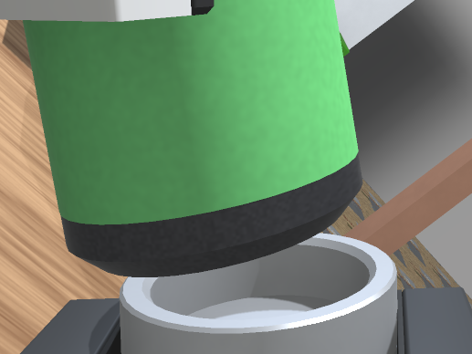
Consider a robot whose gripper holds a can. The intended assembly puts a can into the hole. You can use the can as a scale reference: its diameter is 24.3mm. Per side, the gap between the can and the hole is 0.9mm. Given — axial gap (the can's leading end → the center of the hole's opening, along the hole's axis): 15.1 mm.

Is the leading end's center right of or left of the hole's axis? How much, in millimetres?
3.6 mm left
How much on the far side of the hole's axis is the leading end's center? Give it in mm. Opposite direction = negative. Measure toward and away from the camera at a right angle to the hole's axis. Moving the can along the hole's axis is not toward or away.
-30.8
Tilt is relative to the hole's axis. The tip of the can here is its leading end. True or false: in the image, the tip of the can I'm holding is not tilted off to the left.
True
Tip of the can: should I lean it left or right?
Left.
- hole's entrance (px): [262, 272]
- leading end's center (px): [224, 229]
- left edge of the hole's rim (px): [150, 282]
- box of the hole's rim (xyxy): [150, 238, 368, 316]
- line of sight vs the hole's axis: 70.2°
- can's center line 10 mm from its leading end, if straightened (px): [221, 112]
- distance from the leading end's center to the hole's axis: 31.0 mm
